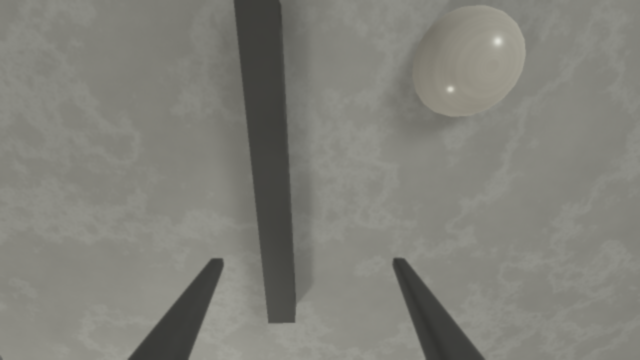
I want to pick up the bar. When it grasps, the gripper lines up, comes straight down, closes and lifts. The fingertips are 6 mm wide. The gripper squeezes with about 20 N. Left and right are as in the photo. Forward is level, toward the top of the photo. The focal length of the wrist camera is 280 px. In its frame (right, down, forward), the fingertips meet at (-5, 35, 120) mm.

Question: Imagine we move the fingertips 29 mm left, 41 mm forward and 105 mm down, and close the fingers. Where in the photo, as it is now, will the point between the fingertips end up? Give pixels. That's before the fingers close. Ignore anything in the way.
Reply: (268, 118)

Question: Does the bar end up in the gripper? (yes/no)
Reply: yes

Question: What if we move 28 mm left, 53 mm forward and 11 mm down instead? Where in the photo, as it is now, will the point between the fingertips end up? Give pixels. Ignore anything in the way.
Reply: (234, 134)

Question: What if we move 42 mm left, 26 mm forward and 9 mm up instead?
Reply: (189, 223)
